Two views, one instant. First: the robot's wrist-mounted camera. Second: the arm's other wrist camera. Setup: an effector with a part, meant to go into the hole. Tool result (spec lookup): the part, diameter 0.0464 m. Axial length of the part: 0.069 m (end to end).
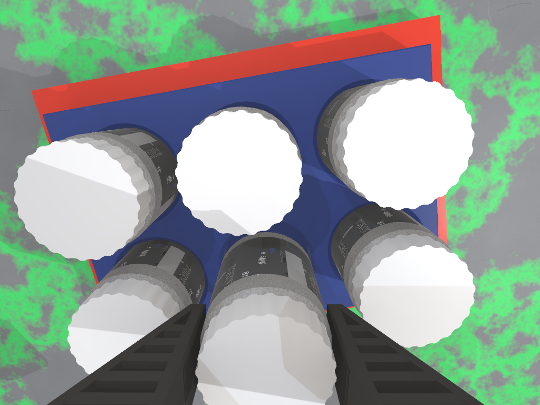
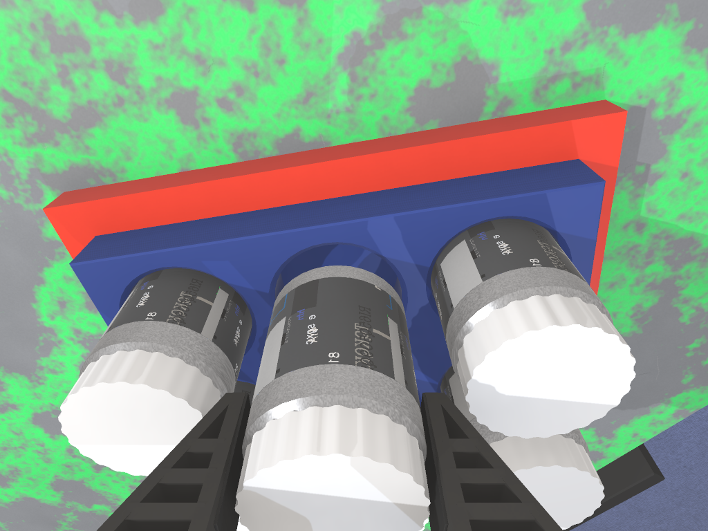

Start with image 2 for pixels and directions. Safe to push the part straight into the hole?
Yes. It's lined up and straight, so slide it straight in.
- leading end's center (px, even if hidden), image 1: [266, 273]
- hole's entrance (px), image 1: [267, 265]
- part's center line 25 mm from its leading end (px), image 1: [266, 300]
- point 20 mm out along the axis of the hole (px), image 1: [267, 283]
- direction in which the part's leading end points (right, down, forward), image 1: [0.00, -0.27, 0.96]
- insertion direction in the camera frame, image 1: [0.00, -0.27, 0.96]
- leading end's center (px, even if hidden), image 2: [338, 317]
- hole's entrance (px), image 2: [338, 302]
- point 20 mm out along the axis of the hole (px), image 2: [337, 339]
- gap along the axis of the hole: 9.0 mm
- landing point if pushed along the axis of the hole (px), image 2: [339, 301]
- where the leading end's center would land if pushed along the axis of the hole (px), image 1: [266, 266]
